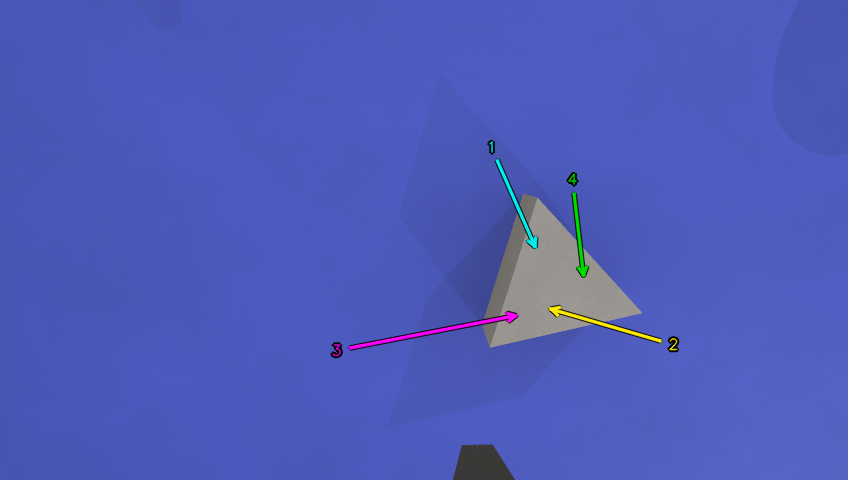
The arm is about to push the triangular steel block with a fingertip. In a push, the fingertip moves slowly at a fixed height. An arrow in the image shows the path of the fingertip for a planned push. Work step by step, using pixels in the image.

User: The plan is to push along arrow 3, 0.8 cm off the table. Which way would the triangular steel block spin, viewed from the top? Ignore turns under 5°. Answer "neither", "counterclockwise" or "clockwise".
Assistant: Center of mass: [547, 278]
Path: [350, 347] to [515, 315]
Looking along the push, its line passes 1.1 cm right of the center of mass.
Pushing on the right turns it counterclockwise.
Answer: counterclockwise
